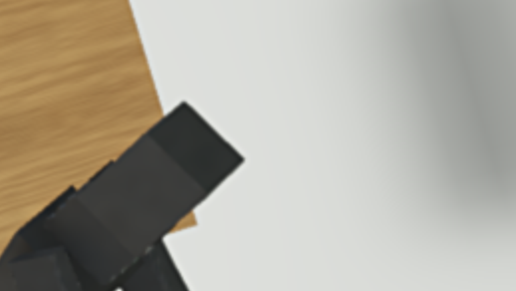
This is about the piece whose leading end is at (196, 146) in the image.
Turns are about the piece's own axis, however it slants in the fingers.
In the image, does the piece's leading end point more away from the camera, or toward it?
toward
